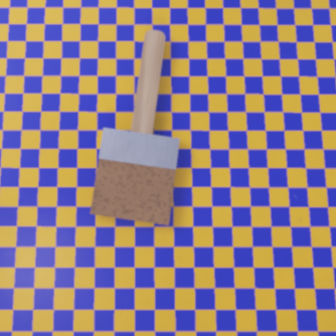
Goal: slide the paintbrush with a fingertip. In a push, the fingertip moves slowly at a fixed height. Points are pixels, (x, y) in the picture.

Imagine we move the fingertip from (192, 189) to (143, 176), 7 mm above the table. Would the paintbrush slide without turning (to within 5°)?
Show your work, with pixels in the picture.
In the picture, it goes mostly left.
The center of mass is at (139, 144).
The push's line passes below the center of mass.
Pushing left, below the center of mass, turns it clockwise.
Answer: No
